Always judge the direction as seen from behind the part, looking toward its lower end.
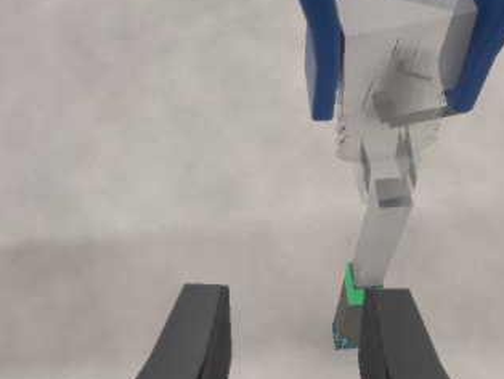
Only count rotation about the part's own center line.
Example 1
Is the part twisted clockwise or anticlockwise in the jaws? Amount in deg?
5 degrees anticlockwise
